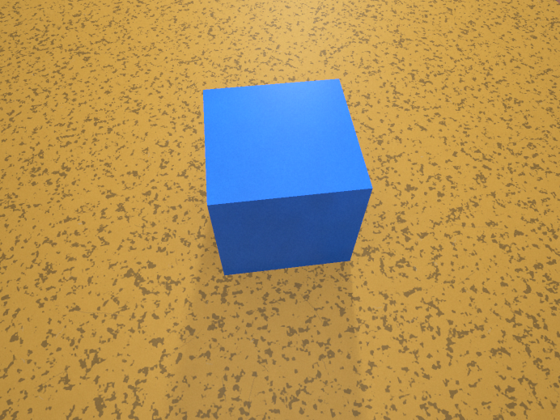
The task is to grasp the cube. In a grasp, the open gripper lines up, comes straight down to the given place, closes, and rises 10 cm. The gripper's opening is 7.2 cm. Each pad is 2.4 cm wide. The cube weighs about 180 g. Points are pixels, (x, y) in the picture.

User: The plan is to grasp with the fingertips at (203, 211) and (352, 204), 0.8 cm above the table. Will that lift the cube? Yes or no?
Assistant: Yes
